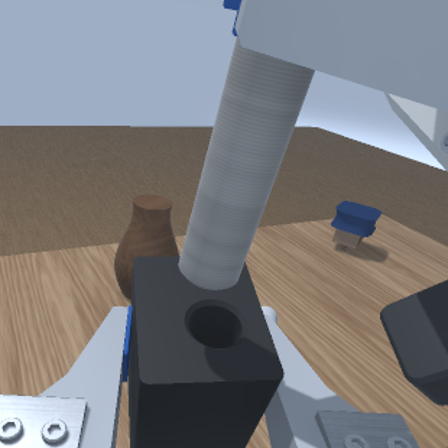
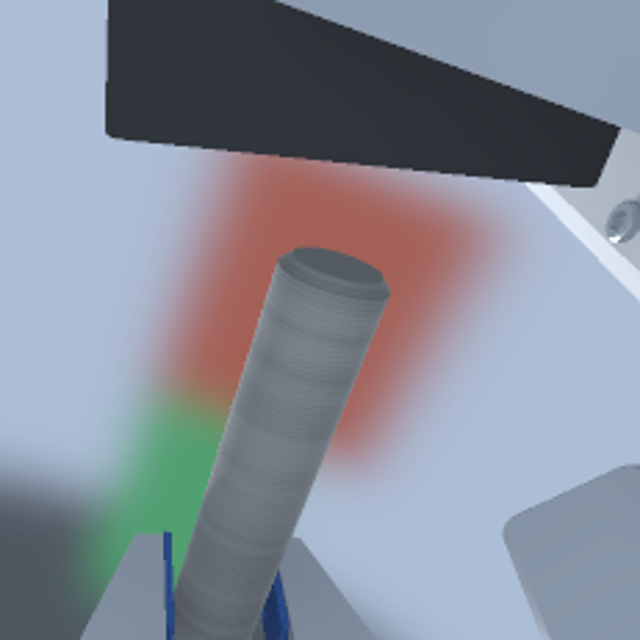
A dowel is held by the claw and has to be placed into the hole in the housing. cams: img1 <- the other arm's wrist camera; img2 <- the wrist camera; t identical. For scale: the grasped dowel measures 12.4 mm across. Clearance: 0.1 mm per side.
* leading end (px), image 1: x=207, y=275
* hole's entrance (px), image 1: x=216, y=323
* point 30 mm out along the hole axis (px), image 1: x=245, y=216
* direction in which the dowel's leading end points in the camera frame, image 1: [-0.18, 0.80, 0.57]
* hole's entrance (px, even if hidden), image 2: x=382, y=124
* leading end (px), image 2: x=338, y=264
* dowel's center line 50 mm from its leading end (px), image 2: x=215, y=605
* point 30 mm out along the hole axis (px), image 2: x=314, y=405
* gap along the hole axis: 15.2 mm
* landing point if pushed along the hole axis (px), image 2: x=373, y=110
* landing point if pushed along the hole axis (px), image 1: x=196, y=322
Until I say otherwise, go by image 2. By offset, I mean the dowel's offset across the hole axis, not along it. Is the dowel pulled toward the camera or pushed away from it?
pushed
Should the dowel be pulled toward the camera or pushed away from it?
pulled
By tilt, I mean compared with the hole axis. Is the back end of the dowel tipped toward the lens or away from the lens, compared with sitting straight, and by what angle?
Toward the lens, 8°
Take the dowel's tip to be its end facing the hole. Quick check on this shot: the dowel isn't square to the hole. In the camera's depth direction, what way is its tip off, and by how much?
Away from the camera, 8°
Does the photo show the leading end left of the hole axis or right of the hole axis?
left
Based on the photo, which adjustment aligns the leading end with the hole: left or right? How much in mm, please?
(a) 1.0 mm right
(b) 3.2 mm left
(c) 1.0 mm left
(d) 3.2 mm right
a
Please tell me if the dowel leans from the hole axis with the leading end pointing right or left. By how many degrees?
right, 7°
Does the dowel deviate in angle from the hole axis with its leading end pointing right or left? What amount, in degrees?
right, 7°
